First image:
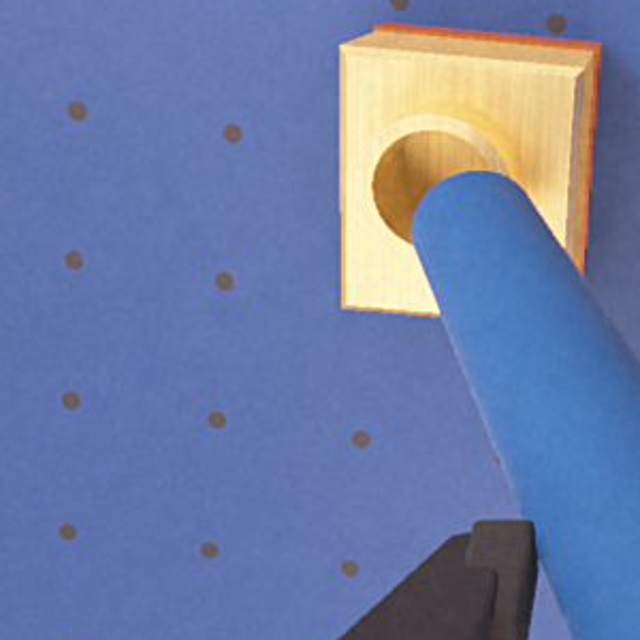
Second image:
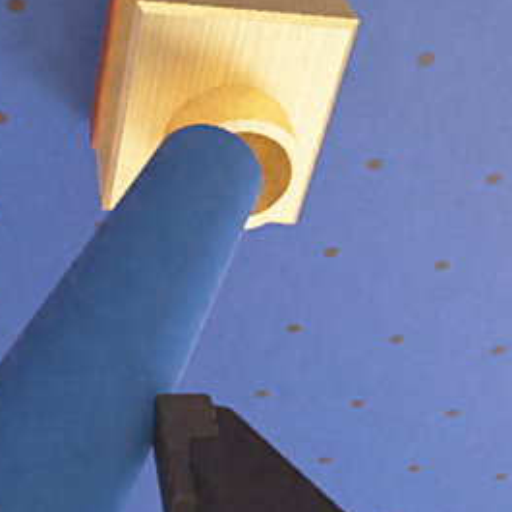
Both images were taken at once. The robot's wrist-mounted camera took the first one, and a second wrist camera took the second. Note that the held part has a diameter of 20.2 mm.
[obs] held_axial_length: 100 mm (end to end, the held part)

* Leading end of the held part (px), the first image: (475, 228)
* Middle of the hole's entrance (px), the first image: (434, 191)
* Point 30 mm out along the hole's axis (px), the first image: (387, 245)
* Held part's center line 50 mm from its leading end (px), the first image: (566, 400)
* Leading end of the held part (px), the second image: (205, 176)
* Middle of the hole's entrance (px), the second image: (237, 177)
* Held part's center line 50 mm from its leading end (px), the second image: (124, 316)
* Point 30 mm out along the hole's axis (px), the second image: (270, 282)
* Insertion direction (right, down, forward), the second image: [0.00, -0.56, 0.83]
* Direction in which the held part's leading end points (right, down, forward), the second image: [0.37, -0.37, 0.85]
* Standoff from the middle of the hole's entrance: 6.2 mm
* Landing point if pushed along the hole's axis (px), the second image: (200, 157)
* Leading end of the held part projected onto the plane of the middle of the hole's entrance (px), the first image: (481, 218)

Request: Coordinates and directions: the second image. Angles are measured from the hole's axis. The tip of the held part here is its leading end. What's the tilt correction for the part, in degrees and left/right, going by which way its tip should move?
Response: 17° left

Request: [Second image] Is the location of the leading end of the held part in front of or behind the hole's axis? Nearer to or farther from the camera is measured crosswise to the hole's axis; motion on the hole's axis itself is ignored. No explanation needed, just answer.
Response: In front

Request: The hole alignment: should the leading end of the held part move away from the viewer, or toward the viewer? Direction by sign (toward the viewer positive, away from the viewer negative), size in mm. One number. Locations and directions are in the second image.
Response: -6.8

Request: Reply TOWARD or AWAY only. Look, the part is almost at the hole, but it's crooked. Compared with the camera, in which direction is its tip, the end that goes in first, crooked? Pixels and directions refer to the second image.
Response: AWAY

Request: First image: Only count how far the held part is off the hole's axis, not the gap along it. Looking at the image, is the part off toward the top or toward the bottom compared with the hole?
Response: It's off toward the bottom of the image.

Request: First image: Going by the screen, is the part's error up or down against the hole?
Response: The error is down on the screen.
